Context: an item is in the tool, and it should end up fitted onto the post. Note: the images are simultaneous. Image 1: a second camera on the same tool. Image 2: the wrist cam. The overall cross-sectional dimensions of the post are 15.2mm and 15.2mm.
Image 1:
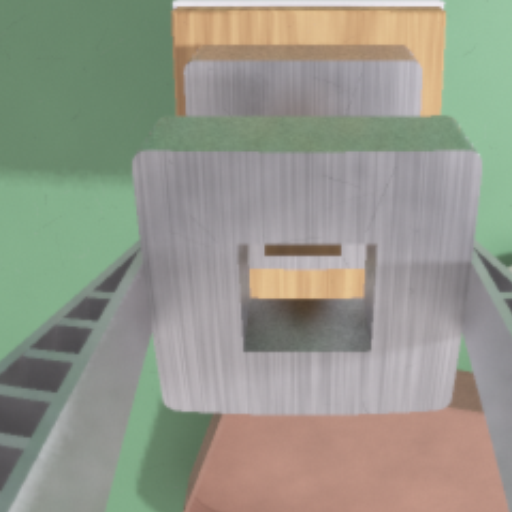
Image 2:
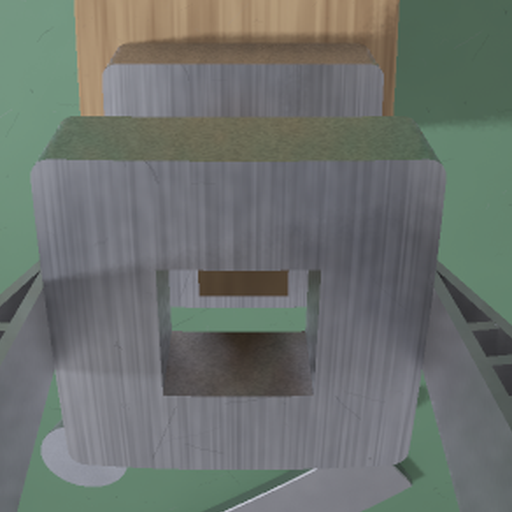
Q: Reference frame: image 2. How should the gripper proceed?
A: It's lined up and straight, so slide it straight on.

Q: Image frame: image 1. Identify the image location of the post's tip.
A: x=302, y=223

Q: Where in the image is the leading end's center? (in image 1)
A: x=307, y=250

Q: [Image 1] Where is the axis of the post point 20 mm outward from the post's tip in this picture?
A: x=302, y=278

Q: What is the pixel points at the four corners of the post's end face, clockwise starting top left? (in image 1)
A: x=262, y=188, x=342, y=188, x=340, y=256, x=264, y=256

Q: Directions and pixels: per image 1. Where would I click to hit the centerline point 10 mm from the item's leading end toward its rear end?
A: x=307, y=279

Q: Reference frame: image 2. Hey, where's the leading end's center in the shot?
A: x=238, y=275

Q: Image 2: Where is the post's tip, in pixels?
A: x=243, y=258

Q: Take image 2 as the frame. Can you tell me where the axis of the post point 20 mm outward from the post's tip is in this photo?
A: x=244, y=326

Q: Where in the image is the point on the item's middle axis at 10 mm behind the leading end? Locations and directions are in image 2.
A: x=238, y=311

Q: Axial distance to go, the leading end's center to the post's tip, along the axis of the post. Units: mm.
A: 8.1 mm

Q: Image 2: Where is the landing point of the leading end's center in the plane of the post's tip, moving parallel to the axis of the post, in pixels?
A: x=238, y=250

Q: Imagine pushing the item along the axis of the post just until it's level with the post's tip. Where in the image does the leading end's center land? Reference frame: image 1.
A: x=307, y=229
